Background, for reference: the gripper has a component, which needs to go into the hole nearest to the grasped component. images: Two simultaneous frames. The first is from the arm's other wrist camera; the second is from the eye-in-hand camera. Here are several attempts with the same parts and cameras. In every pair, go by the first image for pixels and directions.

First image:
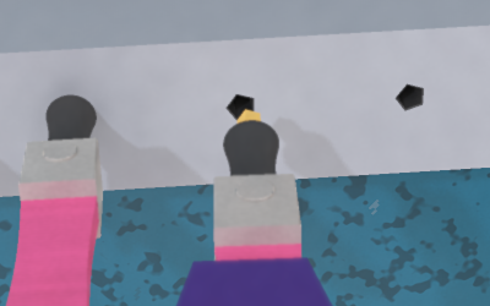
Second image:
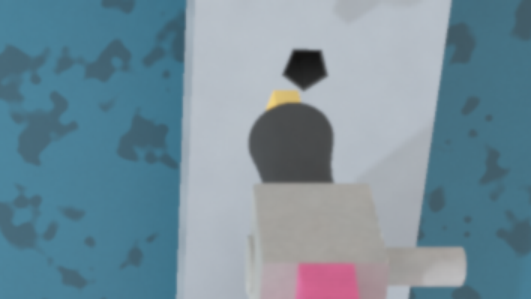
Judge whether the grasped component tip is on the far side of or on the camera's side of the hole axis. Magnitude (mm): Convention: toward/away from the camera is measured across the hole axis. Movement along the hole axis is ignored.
Camera's side, 3 mm
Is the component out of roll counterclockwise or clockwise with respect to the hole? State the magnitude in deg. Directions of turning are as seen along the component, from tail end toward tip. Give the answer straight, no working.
Counterclockwise, 1.1°
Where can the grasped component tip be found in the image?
(249, 119)

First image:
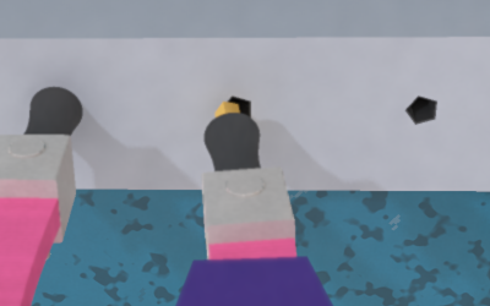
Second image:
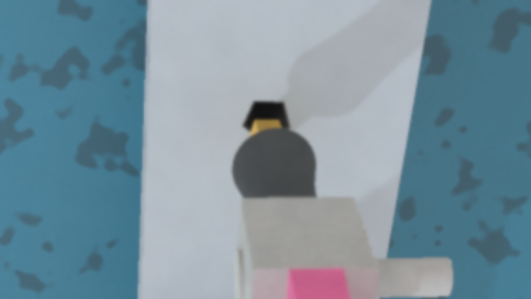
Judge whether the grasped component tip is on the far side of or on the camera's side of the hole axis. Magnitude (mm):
0 mm
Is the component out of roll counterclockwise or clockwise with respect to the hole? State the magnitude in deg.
Counterclockwise, 1.9°
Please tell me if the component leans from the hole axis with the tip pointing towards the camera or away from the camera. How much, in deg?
Towards, 1.3°
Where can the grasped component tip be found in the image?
(227, 111)

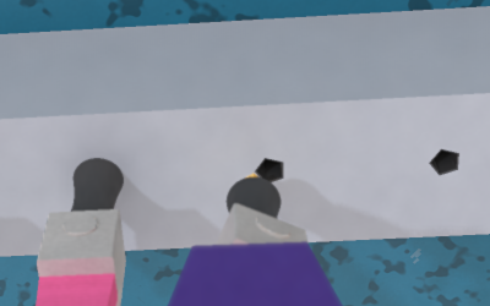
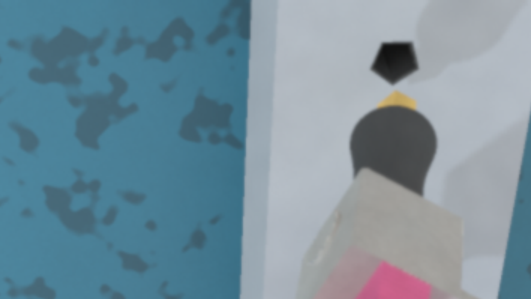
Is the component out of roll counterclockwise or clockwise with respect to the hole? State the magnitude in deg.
Clockwise, 25.2°
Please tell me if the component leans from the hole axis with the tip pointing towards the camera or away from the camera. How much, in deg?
Away, 11.3°
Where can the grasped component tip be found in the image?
(252, 184)
